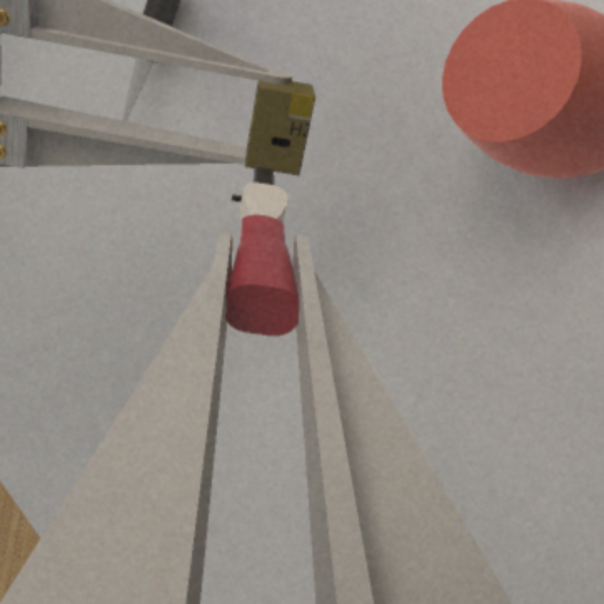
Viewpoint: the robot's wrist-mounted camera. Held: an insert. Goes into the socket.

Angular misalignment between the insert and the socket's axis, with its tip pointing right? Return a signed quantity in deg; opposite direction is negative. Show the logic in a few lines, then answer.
Tip at (263, 171)
50 mm back along its center line: (262, 267)
If it were straight, that would be at (262, 267)
The difference has a component of 0.0 px left
At about 5.38 px/mm, that's 0.0 / 5.38 = 0.0 mm
Its tail end leans asin(0.0 / 50) = 0° that way
So: 0

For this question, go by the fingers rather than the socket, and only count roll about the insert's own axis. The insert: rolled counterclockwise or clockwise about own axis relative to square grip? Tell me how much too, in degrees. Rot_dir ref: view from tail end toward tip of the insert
8° clockwise

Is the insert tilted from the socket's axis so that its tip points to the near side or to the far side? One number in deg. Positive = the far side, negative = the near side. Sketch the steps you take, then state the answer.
Tip at (263, 171)
50 mm back along its center line: (262, 267)
If it were straight, that would be at (262, 267)
The difference has a component of 0.0 px to the far side
At about 4.72 px/mm, that's 0.0 / 4.72 = 0.0 mm
Its tail end leans asin(0.0 / 50) = 0° that way
So: 0

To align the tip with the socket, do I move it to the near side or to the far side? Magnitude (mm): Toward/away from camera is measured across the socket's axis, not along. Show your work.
Tip at (263, 171), socket at (280, 142)
Gap along the axis ≈ 26.8 mm
Pushed straight in, it lands at (264, 139)
Its miss has a component of 3.5 px to the near side
Scale that way ≈ 3.13 px/mm
Offset = 3.5 / 3.13 = 1.1 mm
So: 1.1 mm to the far side

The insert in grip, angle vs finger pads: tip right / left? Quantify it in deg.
0°

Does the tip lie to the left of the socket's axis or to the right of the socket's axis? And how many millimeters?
5.0 mm left

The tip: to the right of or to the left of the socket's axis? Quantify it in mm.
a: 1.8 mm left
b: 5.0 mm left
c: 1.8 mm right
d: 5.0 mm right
b

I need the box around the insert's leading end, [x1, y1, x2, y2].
[253, 166, 273, 175]

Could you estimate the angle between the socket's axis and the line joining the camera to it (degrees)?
18

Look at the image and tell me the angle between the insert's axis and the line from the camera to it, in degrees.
21

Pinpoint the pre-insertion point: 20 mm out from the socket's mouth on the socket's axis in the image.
(282, 165)

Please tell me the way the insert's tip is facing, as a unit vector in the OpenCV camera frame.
[0.00, -0.36, 0.93]
